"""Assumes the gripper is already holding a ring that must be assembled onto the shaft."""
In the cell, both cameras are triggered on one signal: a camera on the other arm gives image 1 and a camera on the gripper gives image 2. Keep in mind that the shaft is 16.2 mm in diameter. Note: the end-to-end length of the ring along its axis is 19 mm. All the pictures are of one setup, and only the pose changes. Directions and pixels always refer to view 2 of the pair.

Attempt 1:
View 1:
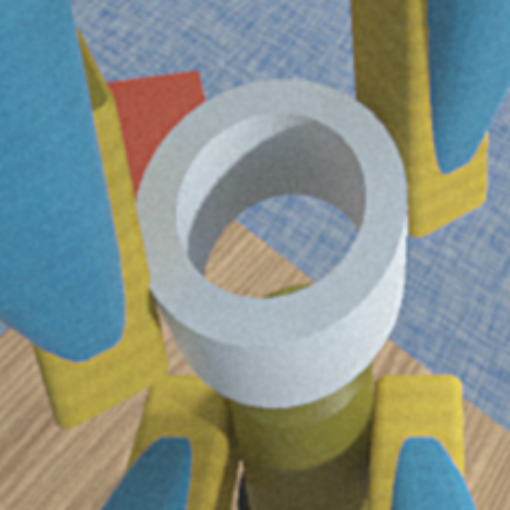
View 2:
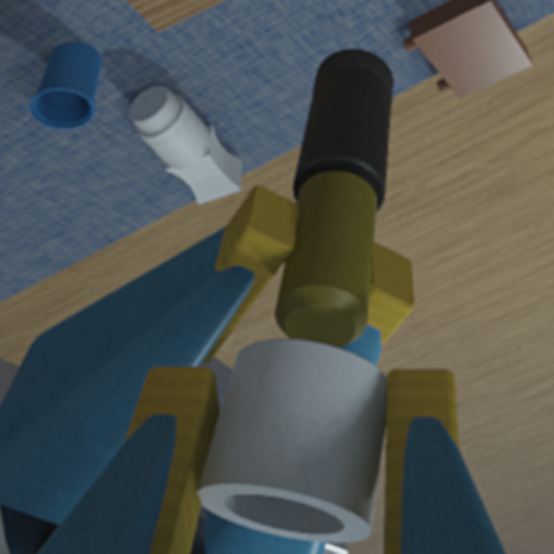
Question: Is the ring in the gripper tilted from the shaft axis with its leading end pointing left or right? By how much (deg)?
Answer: 4° right
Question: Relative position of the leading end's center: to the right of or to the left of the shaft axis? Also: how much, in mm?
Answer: 0 mm
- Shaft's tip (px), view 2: (319, 328)
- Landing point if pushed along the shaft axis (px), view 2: (320, 321)
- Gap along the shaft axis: 9 mm

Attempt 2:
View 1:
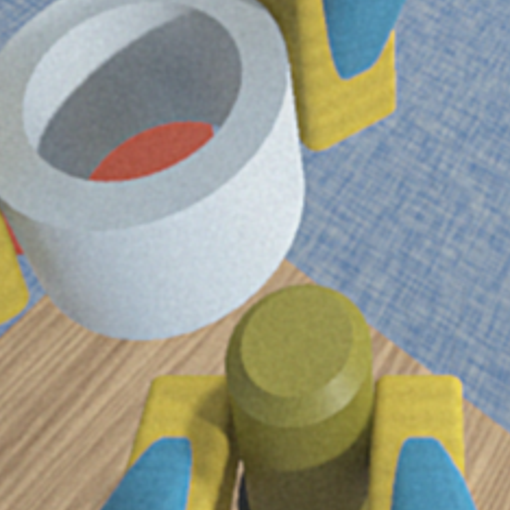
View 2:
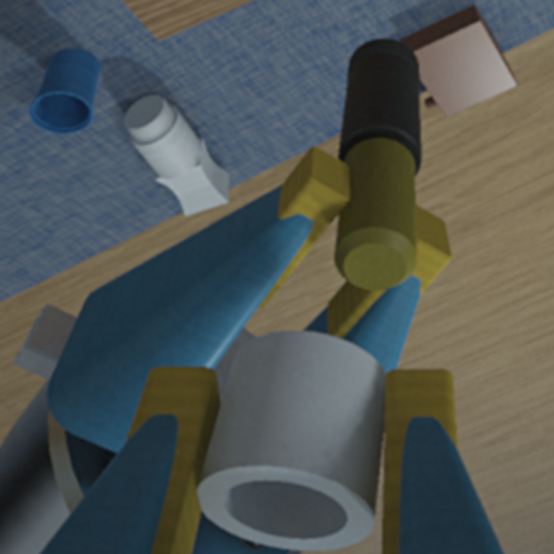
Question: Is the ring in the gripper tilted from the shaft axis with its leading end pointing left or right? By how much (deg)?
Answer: 4° right
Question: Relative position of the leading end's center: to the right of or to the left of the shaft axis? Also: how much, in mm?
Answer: 10 mm left
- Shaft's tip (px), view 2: (375, 267)
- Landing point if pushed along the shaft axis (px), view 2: (326, 251)
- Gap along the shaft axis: 25 mm

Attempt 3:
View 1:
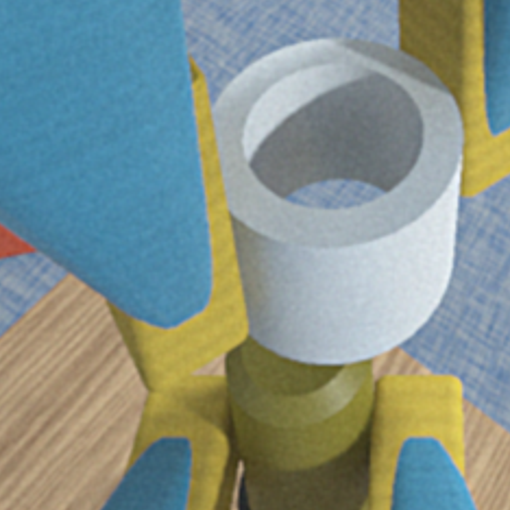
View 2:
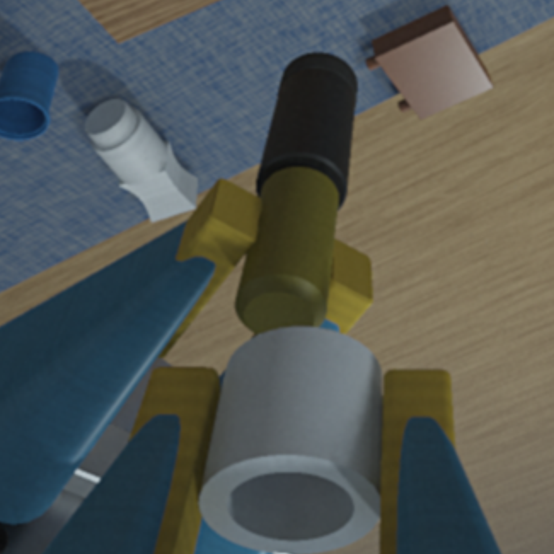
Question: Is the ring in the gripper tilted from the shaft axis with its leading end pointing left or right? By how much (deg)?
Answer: 1° left
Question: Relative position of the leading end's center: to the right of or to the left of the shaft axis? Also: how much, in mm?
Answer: 6 mm right
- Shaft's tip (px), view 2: (279, 317)
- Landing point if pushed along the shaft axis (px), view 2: (312, 317)
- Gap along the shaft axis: 11 mm

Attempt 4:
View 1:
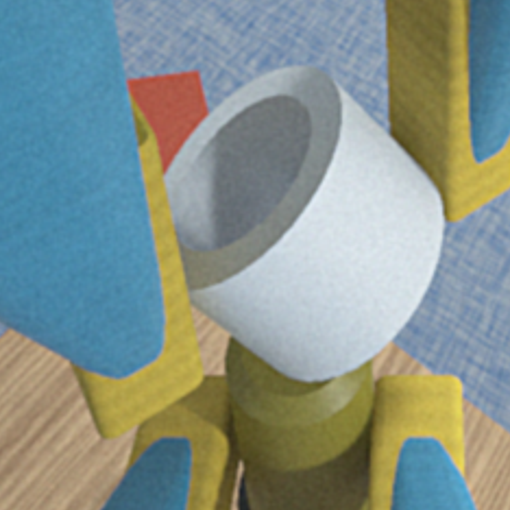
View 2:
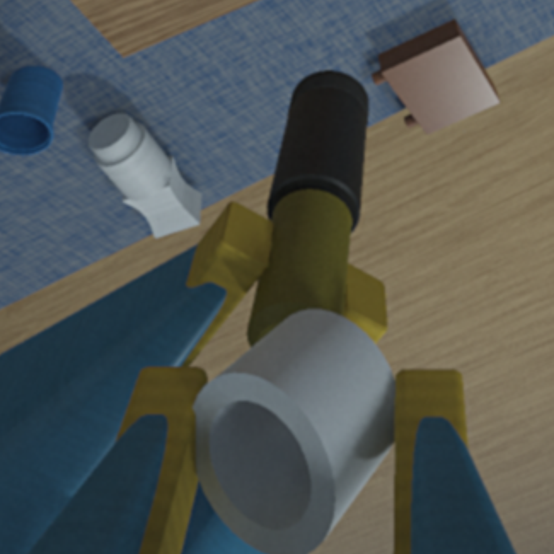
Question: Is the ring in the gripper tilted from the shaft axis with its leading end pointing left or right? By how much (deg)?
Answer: 30° right
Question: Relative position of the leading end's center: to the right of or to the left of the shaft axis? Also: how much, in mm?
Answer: 7 mm right
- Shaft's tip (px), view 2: (292, 347)
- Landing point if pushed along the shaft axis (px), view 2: (335, 346)
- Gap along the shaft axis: 7 mm
